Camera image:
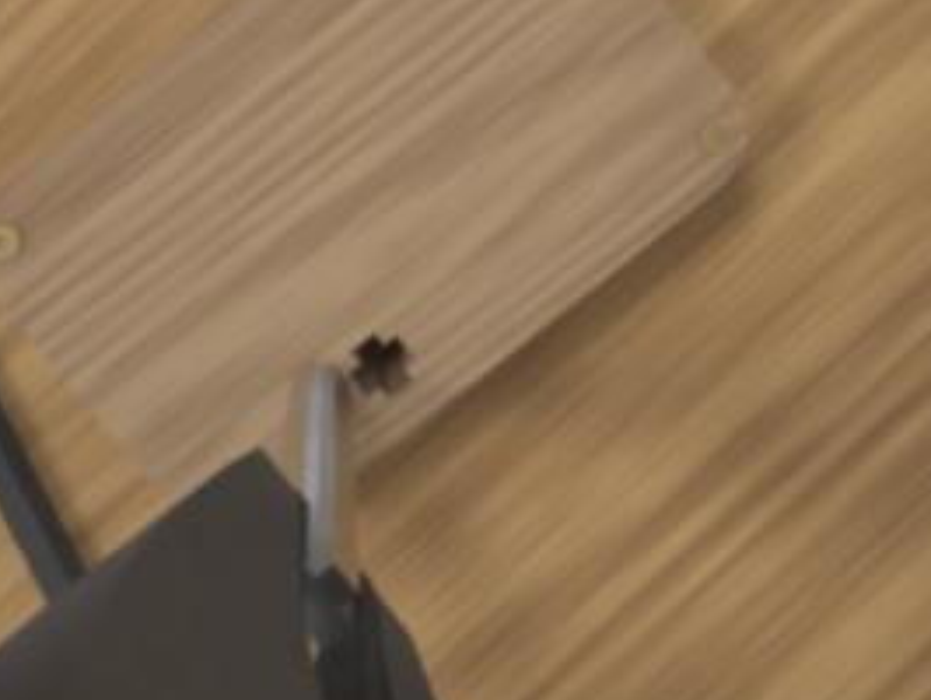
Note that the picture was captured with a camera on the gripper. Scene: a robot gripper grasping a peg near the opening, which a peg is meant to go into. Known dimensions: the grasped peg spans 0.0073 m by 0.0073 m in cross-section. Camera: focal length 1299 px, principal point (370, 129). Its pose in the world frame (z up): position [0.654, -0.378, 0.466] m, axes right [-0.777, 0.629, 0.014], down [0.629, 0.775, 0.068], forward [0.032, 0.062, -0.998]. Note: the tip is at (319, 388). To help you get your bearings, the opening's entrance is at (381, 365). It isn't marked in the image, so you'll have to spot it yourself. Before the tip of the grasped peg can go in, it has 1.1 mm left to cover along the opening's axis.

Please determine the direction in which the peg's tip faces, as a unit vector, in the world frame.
[0.00, -0.02, -1.00]
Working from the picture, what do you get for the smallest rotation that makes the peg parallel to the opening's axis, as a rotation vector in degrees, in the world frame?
[1, 0, 0]
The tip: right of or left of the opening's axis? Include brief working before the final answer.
Tip at (319, 388), opening at (381, 365)
Gap along the axis ≈ 1.1 mm
Pushed straight in, it lands at (319, 386)
Its miss has a component of 62.1 px left
Scale that way ≈ 7.82 px/mm
Offset = 62.1 / 7.82 = 7.9 mm
Final answer: left
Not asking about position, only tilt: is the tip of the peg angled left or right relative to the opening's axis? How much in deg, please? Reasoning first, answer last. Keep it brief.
Tip at (319, 388)
50 mm back along its center line: (313, 548)
If it were straight, that would be at (305, 539)
The difference has a component of 7.8 px right
At about 11.29 px/mm, that's 7.8 / 11.29 = 0.7 mm
Its back end leans asin(0.7 / 50) = 1° that way, so its tip points left
Final answer: left, 1°
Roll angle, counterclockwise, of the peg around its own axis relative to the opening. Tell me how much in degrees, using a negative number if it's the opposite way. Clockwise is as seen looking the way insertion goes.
-2
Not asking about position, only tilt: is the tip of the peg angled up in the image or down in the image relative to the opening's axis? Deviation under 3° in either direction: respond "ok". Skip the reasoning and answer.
ok
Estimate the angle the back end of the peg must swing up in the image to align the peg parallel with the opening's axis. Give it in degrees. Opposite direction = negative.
1
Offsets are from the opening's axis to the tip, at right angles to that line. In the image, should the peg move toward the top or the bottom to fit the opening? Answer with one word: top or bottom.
top
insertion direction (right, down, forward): [-0.01, -0.07, 1.00]
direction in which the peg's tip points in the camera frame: [-0.03, -0.08, 1.00]
